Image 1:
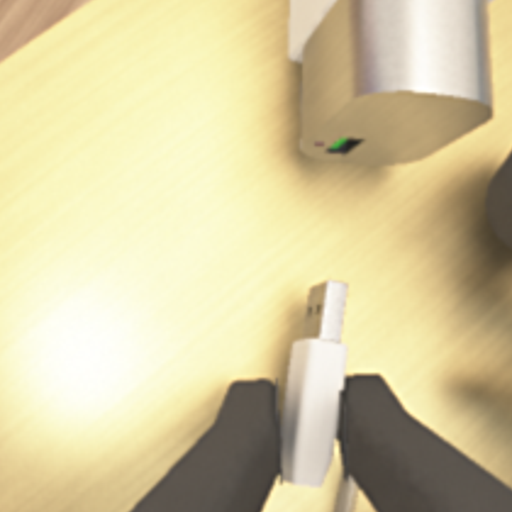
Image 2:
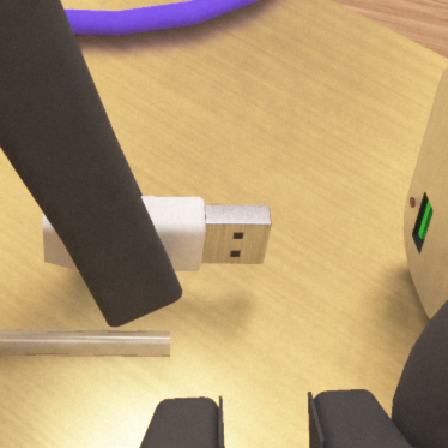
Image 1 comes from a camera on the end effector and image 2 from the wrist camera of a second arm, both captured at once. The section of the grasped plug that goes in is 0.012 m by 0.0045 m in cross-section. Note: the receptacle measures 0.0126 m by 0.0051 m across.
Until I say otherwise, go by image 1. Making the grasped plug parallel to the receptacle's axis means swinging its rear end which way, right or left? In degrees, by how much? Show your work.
Leading end at (328, 284)
30 mm back along its center line: (307, 432)
If it were straight, that would be at (324, 433)
The difference has a component of 16.5 px left
At about 5.0 px/mm, that's 16.5 / 5.0 = 3.3 mm
Its rear end leans asin(3.3 / 30) = 6° that way, so its leading end points right
Answer: 6° right
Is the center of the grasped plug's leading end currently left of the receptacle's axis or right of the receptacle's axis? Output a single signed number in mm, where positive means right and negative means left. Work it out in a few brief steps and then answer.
Leading end at (328, 284), receptacle at (343, 146)
Gap along the axis ≈ 29.0 mm
Pushed straight in, it lands at (330, 146)
Its miss has a component of 13.1 px left
Scale that way ≈ 4.8 px/mm
Offset = 13.1 / 4.8 = 2.7 mm
Answer: -2.7
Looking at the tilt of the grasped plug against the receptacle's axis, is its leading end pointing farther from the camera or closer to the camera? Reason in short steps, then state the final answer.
If it were straight, the grasped plug would be seen about 84° from end-on
It's seen about 80° from end-on
Its rear end leans 84 - 80 = 4° closer to the camera, so its leading end points farther from the camera
Answer: farther
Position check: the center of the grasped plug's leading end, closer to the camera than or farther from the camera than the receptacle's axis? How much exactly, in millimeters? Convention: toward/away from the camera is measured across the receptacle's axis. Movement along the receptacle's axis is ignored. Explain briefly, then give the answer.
Image 1: leading end at (328, 284), receptacle at (343, 146)
Image 2: leading end at (266, 235), receptacle at (422, 223)
Let g be the gap along the axis, d the offset away from image 1's camera, and s the offset to the right in image 1
s ≈ -2.7 mm
In image 1 it looks 28.0 mm out along the axis: 0.96 g + 0.27 d = 28.0
In image 2 it looks -1.2 mm across the axis (down is positive): 0.84 d + 0.55 s = -1.2
Solving: g = 29.1 mm, d = 0.3 mm
Answer: 0.3 mm farther
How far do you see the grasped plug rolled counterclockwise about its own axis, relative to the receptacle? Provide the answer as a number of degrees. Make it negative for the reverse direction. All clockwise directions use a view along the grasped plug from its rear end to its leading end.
-2
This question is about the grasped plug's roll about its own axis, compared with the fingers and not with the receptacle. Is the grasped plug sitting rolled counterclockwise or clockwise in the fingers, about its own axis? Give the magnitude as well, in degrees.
17° clockwise
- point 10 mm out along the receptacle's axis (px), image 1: (343, 192)
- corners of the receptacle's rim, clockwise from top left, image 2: (424, 190), (433, 210), (419, 255), (411, 235)
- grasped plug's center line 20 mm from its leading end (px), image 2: (157, 234)
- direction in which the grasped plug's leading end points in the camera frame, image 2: [0.99, 0.00, 0.11]
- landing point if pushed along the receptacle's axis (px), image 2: (416, 217)
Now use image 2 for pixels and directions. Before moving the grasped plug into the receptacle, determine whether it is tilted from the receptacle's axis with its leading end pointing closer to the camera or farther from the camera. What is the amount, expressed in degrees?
3° closer
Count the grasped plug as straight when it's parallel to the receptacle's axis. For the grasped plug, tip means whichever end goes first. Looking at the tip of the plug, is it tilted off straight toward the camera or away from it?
Toward
